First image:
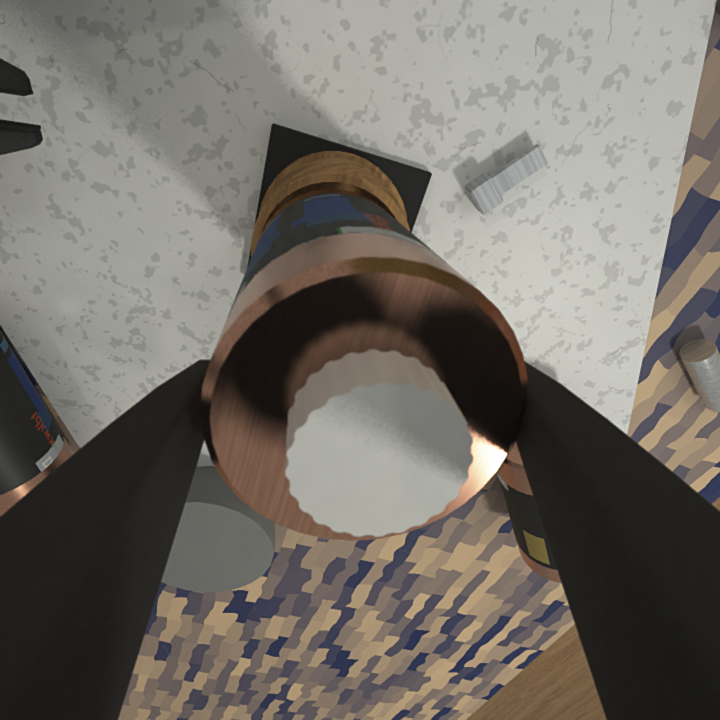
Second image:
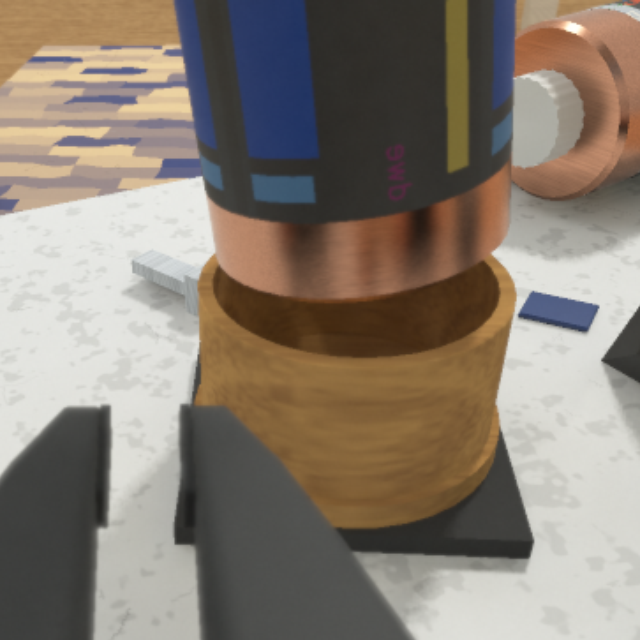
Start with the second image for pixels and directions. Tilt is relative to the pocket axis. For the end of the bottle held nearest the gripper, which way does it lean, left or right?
left
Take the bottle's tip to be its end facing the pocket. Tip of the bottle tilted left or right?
Right
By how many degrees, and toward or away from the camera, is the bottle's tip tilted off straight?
2 degrees, toward the camera.
